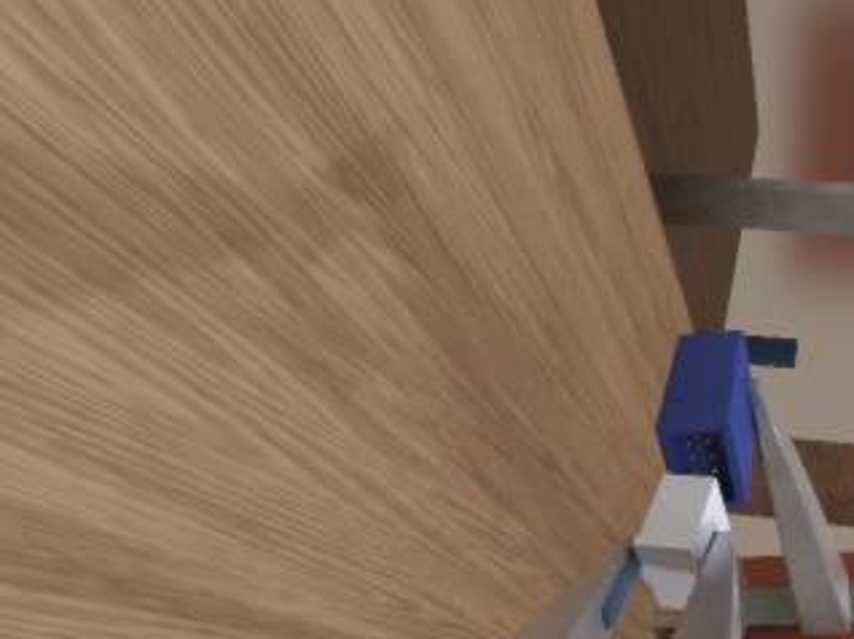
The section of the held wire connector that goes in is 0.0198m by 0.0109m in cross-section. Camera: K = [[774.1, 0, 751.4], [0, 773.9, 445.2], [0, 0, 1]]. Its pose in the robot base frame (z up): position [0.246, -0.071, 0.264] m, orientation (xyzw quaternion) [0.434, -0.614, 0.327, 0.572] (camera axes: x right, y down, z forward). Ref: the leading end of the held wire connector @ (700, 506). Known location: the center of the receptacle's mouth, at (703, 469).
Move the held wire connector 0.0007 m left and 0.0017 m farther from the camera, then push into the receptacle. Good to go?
No. Swing the held wire connector's tail end 8° right and 9° closer to the camera, pivoting on its leading end. Then make that move, and push it straight in.
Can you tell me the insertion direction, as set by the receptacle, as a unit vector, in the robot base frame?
[0.26, -0.96, -0.10]
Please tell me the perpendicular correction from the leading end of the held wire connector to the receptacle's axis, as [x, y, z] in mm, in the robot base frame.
[-1.5, -0.3, -0.9]
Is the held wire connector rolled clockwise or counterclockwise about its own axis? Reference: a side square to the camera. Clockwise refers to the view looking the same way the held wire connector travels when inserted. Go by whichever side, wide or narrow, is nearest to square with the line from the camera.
counterclockwise
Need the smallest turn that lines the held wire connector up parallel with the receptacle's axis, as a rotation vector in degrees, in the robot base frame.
[9, 3, -8]
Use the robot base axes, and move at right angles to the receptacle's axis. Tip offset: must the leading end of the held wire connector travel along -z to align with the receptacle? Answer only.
yes
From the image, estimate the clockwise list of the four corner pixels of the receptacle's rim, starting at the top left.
(667, 434), (721, 430), (736, 501), (686, 504)
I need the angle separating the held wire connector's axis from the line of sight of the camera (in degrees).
55°
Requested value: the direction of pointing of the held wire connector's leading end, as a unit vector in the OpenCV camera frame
[0.22, -0.72, 0.65]
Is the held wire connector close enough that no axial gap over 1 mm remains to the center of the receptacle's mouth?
no
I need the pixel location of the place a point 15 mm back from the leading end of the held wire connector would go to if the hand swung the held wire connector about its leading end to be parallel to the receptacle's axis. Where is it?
(691, 561)
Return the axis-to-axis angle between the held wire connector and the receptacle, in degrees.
12°
